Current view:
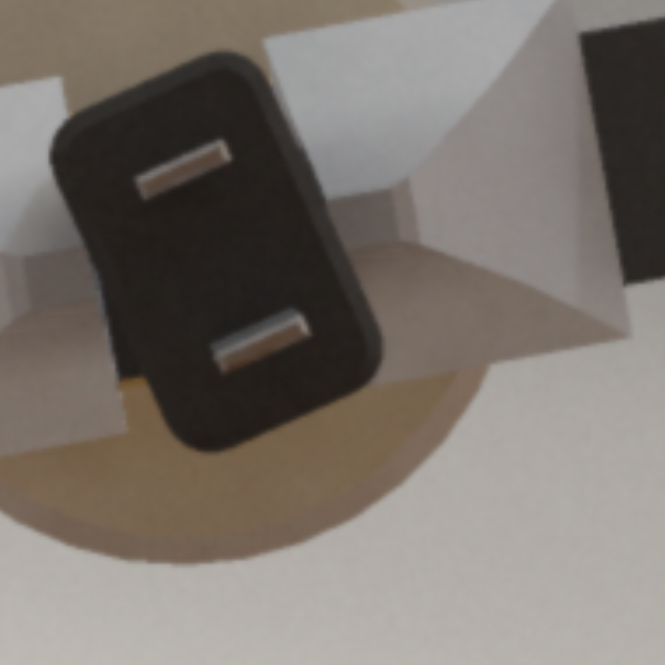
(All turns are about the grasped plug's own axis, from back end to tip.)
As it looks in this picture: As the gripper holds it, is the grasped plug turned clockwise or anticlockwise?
Anticlockwise
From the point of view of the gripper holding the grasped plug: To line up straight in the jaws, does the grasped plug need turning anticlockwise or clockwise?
Anticlockwise
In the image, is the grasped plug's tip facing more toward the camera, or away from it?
Toward
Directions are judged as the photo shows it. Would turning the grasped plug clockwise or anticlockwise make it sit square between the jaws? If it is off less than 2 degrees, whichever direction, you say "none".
Clockwise
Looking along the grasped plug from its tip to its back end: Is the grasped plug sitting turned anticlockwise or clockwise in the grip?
Anticlockwise
